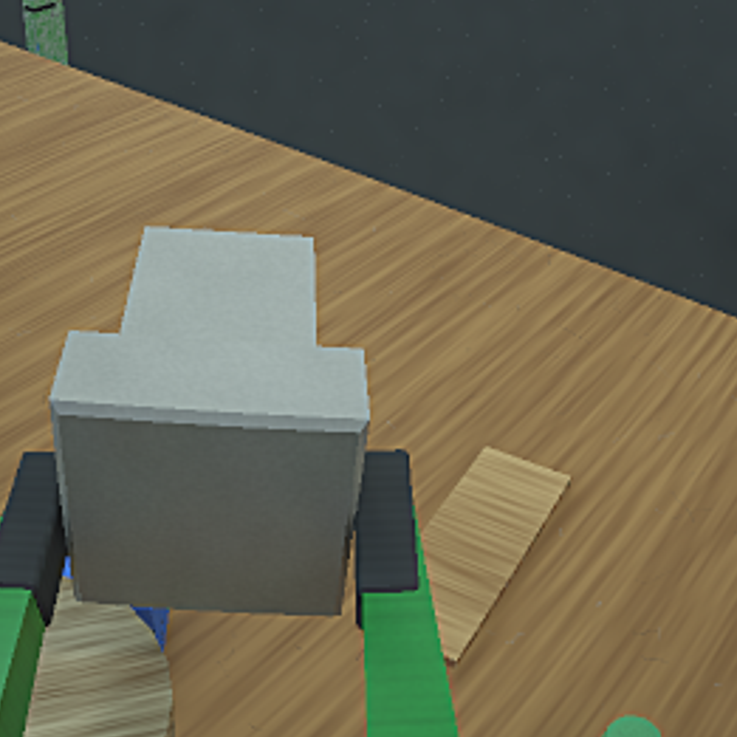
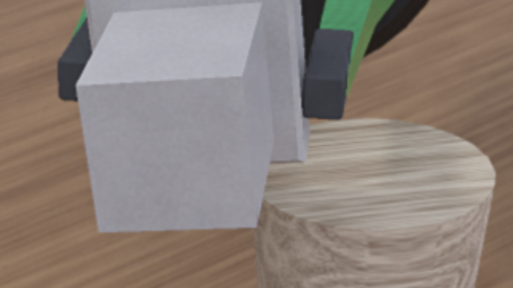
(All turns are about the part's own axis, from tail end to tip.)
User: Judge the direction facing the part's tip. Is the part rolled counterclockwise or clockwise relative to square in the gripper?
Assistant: counterclockwise

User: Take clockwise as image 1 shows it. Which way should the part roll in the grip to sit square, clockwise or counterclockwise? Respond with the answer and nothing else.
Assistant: counterclockwise

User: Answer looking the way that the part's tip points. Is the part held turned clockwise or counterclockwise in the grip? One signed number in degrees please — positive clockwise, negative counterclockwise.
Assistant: 7

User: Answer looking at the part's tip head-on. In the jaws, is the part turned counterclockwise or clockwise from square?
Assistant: counterclockwise
